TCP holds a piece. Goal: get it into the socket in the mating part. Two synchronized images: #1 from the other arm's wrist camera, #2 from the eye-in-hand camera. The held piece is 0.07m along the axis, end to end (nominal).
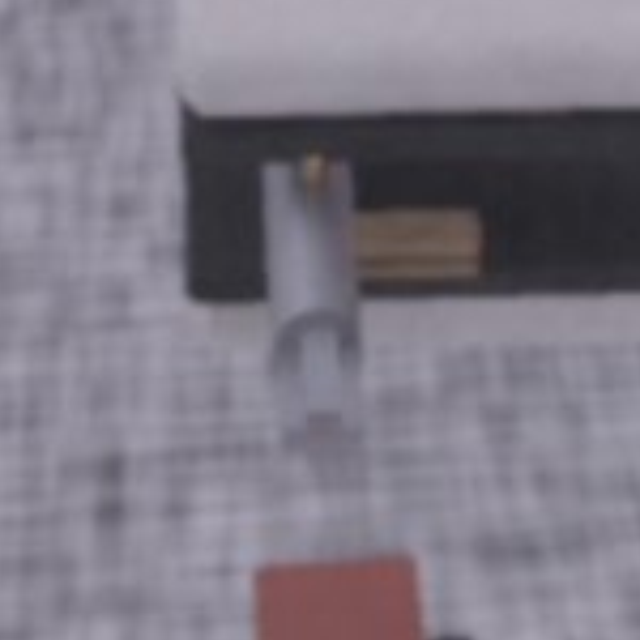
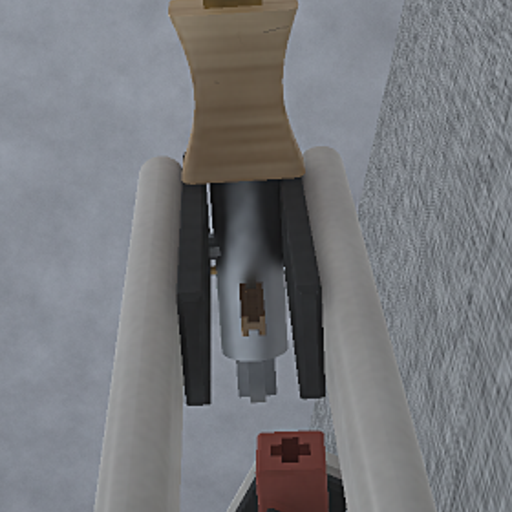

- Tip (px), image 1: (322,439)
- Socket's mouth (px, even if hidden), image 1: (337,603)
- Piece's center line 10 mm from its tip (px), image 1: (312,275)
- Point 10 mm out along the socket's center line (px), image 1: (323,423)
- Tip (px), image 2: (257,391)
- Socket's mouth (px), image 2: (290,449)
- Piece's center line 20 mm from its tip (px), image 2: (245,201)
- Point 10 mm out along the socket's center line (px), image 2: (283,361)
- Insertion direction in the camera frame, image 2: [0.08, 0.94, 0.34]
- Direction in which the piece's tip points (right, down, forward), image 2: [0.06, 0.93, 0.36]
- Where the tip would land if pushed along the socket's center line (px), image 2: (262,450)
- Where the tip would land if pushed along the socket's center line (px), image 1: (332,562)
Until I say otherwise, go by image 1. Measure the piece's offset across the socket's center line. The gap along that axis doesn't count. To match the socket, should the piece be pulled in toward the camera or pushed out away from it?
Pushed out
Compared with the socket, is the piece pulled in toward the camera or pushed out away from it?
Pulled in
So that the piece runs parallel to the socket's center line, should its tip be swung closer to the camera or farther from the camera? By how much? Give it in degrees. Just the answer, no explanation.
1 degree farther
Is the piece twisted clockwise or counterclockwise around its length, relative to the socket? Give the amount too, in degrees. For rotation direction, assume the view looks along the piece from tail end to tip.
4 degrees counterclockwise
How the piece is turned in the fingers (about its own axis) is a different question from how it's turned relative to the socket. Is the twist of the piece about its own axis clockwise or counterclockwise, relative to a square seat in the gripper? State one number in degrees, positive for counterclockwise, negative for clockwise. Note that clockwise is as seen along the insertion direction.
0
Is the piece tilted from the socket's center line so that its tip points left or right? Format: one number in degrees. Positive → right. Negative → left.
-1
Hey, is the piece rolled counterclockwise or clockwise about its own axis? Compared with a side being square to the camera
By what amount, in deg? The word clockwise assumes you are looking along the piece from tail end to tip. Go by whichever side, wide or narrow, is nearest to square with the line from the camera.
3 degrees counterclockwise
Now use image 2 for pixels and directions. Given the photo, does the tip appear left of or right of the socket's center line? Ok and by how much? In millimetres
3 mm left
